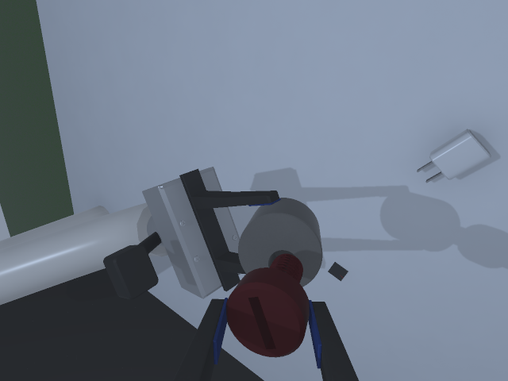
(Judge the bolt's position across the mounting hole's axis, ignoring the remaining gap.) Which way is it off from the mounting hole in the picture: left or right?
Right
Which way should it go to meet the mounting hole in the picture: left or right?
Left
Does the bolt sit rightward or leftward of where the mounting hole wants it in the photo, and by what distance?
Rightward, 2.6 mm
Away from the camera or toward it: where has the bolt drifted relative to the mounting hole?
Toward it
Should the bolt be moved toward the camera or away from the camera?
away from the camera
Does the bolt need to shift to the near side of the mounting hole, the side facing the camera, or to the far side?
far
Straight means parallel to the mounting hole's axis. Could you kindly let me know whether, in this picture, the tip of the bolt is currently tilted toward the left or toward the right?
The tip is tilted toward the right.
